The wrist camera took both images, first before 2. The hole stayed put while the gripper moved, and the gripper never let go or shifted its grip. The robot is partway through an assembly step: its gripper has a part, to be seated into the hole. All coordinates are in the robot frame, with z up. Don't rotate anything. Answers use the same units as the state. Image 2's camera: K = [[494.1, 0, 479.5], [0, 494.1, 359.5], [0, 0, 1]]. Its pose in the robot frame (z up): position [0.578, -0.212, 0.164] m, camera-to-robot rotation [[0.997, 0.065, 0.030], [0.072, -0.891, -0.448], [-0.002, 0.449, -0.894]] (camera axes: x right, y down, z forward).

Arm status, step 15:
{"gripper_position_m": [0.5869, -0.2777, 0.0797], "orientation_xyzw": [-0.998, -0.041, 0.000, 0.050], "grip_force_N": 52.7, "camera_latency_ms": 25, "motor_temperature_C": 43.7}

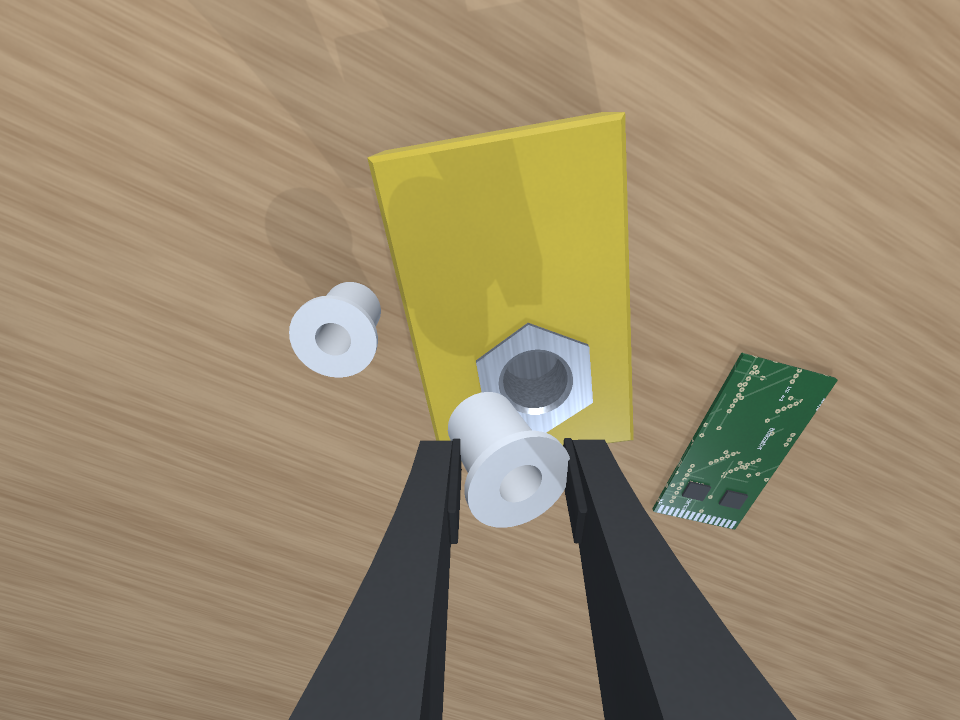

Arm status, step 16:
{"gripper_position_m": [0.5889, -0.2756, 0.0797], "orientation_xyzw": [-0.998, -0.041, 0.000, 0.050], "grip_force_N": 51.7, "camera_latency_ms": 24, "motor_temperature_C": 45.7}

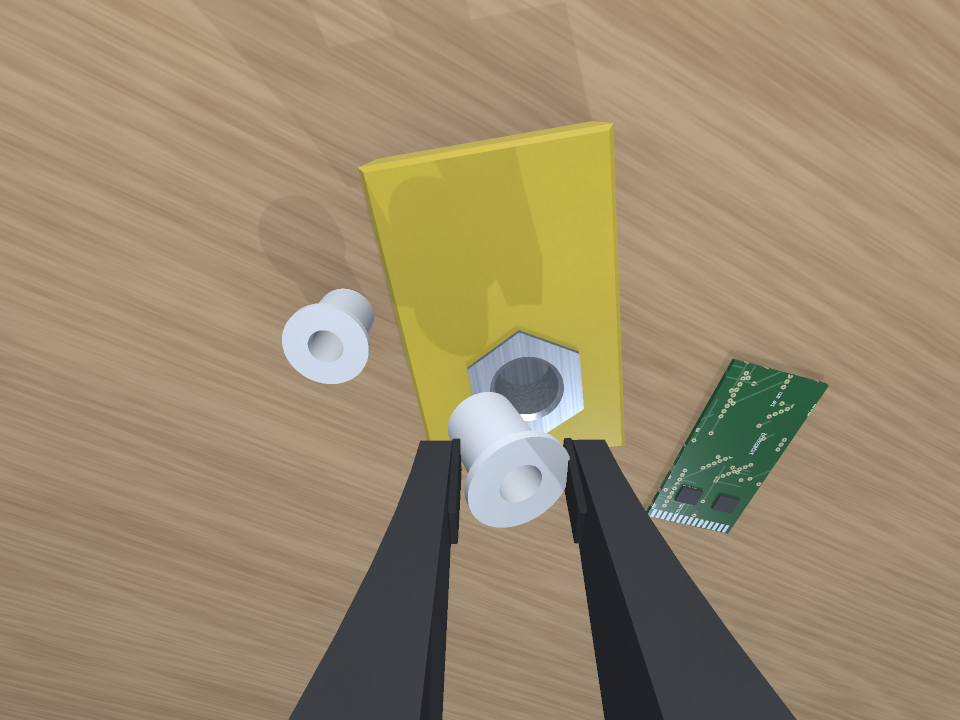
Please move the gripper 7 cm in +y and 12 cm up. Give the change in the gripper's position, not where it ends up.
[0.0000, 0.0700, 0.1200]
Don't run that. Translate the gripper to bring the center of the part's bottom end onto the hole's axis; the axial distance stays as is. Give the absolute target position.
[0.6006, -0.2751, 0.0797]
